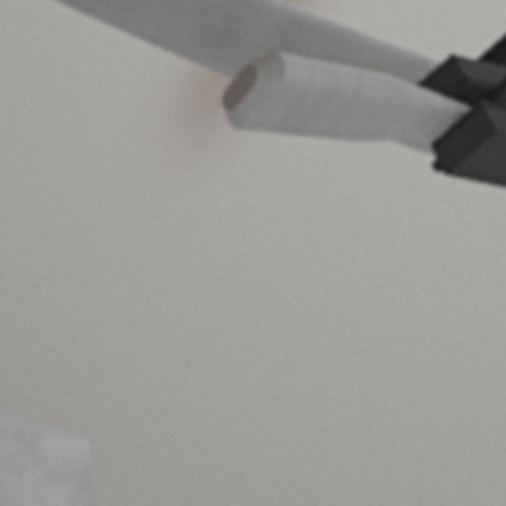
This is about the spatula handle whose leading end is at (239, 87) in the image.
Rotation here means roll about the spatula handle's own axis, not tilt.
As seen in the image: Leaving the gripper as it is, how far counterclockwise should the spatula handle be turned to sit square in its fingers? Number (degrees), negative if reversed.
-7

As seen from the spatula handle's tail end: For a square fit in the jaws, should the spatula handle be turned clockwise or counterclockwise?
counterclockwise

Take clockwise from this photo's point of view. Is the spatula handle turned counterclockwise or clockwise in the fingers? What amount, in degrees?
counterclockwise, 7°
